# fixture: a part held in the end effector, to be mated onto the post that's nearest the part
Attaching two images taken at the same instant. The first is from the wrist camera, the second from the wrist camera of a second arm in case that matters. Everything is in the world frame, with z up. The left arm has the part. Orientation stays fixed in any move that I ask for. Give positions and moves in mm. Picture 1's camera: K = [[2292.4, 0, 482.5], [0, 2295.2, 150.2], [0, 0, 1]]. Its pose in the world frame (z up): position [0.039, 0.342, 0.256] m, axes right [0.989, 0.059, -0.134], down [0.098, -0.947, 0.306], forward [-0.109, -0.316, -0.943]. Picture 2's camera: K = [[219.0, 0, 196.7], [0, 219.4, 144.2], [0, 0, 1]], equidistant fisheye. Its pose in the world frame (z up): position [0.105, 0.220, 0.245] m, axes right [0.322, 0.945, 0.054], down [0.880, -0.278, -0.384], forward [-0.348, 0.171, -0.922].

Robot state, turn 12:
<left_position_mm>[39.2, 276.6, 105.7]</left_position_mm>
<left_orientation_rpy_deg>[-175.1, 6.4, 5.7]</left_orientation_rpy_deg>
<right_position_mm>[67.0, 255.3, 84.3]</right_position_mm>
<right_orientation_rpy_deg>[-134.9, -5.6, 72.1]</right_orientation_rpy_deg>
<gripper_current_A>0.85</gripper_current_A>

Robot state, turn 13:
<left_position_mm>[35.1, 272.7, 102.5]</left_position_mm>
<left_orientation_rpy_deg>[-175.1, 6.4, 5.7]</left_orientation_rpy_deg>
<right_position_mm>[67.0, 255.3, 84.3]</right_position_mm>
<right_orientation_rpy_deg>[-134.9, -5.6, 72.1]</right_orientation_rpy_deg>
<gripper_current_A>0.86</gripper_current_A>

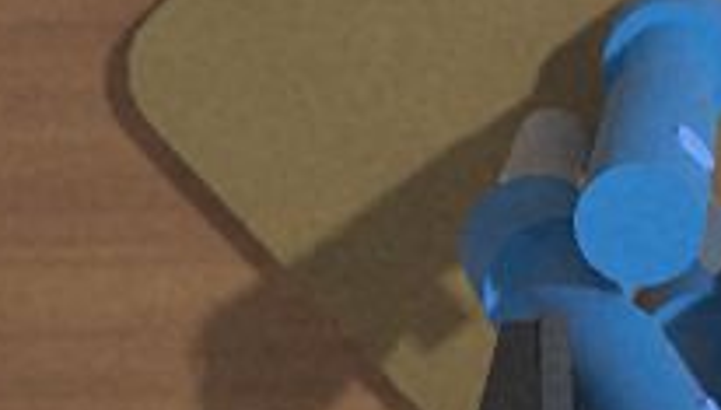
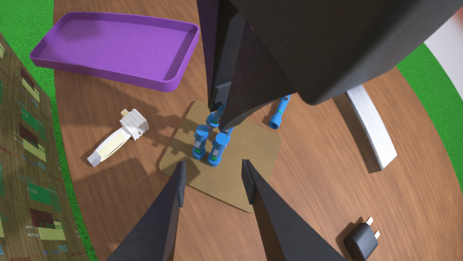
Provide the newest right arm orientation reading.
[-134.9, -5.6, 72.1]
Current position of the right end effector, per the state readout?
[67.0, 255.3, 84.3]
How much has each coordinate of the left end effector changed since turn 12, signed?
[-4.1, -3.9, -3.2]
